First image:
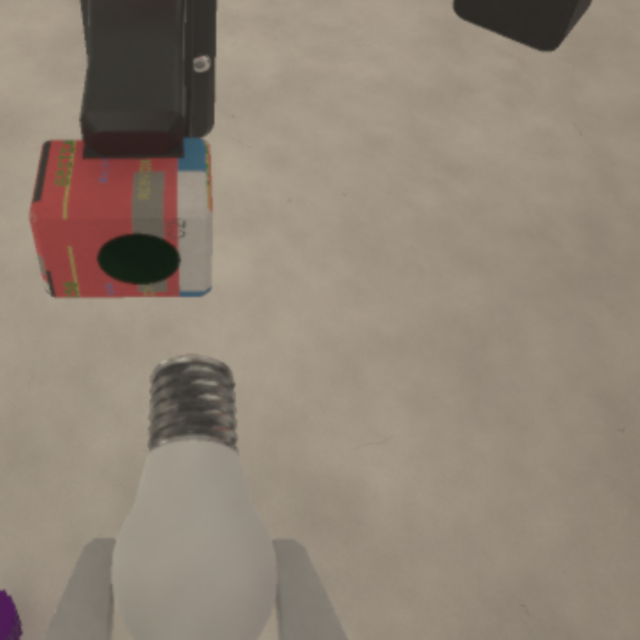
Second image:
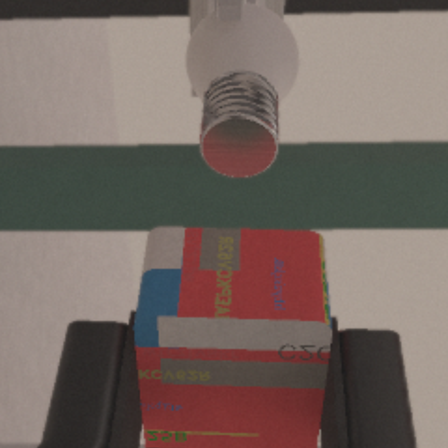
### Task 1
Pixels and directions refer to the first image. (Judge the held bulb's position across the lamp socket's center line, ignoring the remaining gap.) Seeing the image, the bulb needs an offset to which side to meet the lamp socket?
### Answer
The left

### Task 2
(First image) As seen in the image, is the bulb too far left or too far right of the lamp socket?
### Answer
Too far right

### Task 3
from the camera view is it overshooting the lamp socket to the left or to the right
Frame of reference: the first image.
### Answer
to the right
